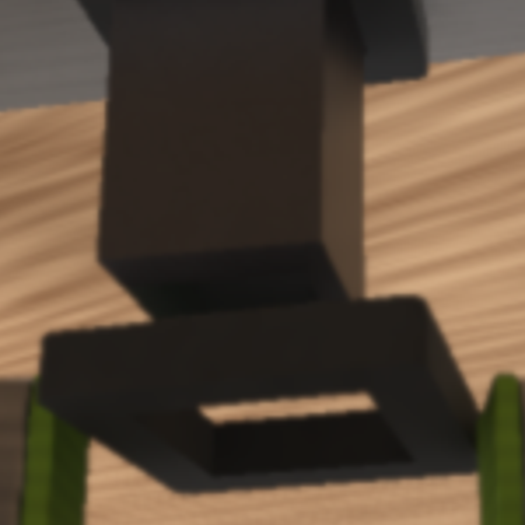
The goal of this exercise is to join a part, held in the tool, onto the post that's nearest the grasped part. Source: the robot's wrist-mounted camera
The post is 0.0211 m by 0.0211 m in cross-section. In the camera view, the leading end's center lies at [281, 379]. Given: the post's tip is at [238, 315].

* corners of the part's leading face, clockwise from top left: [33, 331], [423, 289], [485, 418], [180, 442]
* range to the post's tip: 12.1 cm
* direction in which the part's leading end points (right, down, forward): [0.00, -0.95, 0.31]
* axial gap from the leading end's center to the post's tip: 6.0 mm
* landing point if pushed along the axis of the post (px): [282, 320]
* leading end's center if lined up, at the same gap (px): [237, 374]
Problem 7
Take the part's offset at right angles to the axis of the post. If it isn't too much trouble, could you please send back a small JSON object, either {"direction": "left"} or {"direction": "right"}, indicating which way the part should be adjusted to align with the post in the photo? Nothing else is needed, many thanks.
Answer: {"direction": "left"}
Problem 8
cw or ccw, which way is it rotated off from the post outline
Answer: ccw
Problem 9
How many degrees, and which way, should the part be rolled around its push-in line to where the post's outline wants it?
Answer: 3° clockwise.
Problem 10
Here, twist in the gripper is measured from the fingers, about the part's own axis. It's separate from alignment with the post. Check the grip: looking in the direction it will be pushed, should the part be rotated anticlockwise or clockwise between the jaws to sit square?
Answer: It should be rotated clockwise between the jaws.
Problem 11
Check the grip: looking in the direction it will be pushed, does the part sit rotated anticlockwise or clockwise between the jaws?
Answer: It sits rotated anticlockwise between the jaws.
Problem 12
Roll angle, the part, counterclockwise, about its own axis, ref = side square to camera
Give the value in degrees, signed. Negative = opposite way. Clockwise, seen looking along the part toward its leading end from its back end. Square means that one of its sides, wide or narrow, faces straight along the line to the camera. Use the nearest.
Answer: 17
